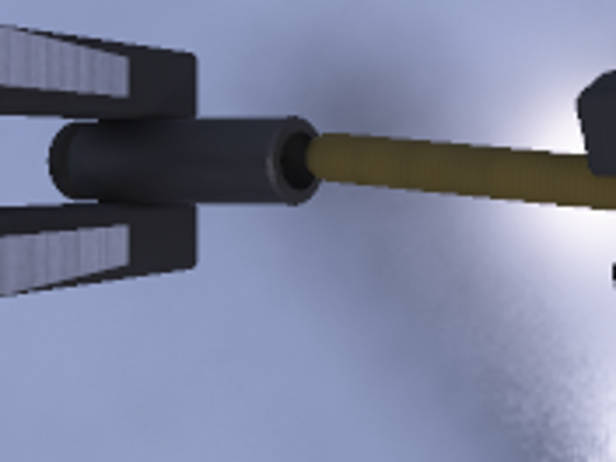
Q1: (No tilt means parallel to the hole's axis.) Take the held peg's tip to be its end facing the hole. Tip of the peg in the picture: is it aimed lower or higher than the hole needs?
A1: higher
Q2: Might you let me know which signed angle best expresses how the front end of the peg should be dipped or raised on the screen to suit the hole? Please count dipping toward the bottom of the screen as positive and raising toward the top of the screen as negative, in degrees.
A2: +4.8°
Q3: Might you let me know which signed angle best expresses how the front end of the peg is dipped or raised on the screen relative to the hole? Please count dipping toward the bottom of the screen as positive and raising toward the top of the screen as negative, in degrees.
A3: -4.8°
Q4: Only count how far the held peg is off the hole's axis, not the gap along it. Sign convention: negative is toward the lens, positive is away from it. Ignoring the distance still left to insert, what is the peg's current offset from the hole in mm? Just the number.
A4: 1
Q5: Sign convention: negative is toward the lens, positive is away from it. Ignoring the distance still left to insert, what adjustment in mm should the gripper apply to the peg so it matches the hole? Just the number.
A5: -1
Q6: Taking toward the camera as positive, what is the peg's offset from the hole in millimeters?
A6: -1 mm
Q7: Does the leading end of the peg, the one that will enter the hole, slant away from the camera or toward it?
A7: toward
